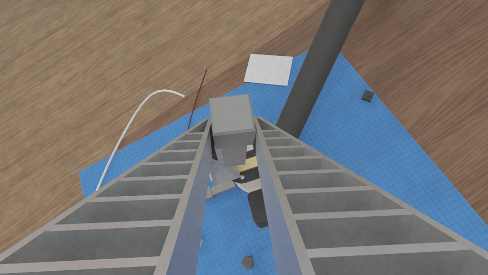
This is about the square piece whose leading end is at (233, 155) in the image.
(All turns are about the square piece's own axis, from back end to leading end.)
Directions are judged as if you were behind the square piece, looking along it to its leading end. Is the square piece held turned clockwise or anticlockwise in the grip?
Anticlockwise
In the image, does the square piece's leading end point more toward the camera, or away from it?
Away
